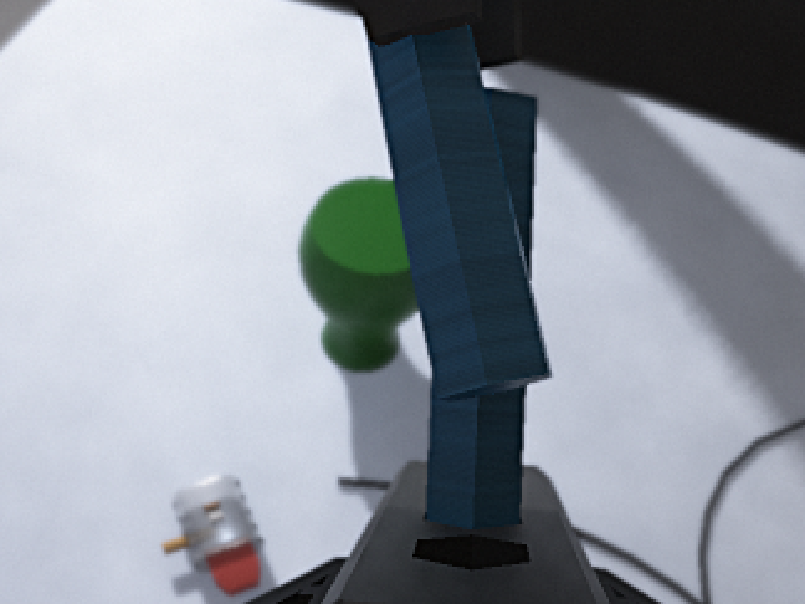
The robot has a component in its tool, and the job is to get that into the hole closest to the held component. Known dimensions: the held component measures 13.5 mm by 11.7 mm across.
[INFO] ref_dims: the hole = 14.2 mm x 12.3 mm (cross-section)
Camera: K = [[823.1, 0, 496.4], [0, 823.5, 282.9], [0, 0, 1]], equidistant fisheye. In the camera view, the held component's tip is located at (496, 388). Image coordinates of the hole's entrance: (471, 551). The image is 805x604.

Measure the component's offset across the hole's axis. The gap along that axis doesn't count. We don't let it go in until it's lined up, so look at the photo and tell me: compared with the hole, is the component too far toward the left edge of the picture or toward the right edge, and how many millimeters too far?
Toward the right edge, 1.9 mm
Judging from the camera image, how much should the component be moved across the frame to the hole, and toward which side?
1.9 mm toward the left
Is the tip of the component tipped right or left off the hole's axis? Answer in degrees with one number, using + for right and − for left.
+15
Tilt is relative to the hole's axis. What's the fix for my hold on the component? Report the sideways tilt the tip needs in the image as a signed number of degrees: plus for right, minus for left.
-15°
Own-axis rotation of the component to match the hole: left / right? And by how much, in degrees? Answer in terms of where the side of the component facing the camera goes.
right, 8 deg
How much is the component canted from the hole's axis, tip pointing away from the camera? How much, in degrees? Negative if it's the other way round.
-9
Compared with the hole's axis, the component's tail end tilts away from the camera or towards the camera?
away
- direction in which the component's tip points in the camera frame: [0.22, 0.96, -0.20]
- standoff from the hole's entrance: 17.9 mm
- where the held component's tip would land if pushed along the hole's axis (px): (489, 551)
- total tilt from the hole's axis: 17 deg
